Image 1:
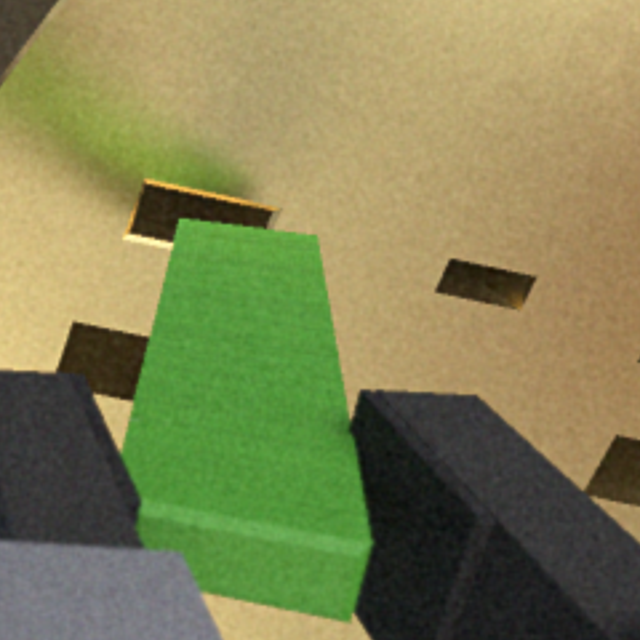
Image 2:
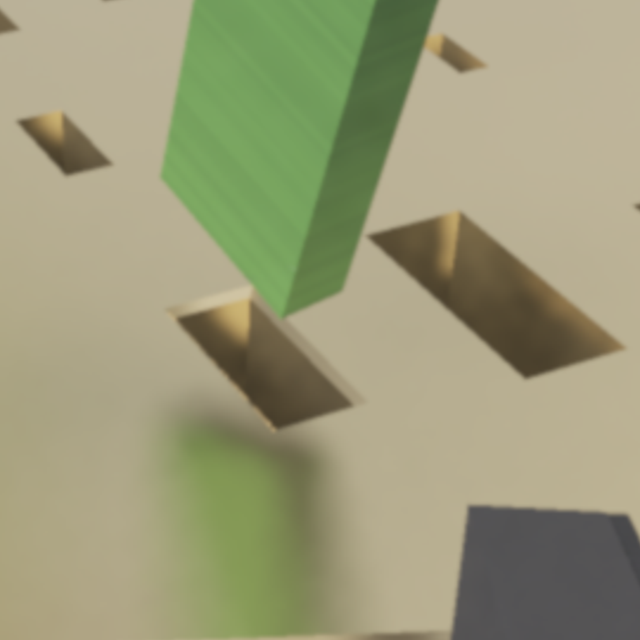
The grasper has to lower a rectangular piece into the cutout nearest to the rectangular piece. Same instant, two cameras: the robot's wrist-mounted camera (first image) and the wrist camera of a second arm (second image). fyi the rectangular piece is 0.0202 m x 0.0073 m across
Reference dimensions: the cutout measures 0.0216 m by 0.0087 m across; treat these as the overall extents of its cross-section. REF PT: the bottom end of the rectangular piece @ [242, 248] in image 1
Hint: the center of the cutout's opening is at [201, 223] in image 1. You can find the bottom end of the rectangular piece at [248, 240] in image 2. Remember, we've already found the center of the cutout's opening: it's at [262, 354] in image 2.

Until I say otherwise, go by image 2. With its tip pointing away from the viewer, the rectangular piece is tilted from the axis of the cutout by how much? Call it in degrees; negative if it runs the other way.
15.8
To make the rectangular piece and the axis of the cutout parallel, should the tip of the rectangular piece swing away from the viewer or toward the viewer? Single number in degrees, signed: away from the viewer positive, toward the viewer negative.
-15.8
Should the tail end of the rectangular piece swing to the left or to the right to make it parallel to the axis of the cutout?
Left
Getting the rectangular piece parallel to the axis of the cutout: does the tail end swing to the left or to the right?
Left
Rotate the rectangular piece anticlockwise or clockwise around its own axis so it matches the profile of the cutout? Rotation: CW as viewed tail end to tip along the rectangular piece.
Clockwise
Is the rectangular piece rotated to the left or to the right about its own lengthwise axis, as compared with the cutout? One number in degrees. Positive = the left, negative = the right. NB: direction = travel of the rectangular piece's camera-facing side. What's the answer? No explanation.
-9.3
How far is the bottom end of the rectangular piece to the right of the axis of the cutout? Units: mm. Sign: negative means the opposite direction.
-1.9
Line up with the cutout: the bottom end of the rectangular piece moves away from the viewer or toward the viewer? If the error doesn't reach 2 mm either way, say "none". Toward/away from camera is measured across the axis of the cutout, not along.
Toward
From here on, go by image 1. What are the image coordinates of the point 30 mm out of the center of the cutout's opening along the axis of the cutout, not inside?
[258, 286]
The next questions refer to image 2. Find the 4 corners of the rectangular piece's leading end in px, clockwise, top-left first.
[171, 187], [216, 169], [326, 295], [281, 315]
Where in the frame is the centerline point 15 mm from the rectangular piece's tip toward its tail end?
[277, 124]
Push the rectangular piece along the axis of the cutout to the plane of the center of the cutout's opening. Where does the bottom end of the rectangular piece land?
[244, 337]
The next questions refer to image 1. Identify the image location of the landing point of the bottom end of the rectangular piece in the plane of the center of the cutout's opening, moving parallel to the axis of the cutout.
[222, 226]
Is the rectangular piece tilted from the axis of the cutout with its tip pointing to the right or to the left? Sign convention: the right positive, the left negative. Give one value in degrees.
17.5
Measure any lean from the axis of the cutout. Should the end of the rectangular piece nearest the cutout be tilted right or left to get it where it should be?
left
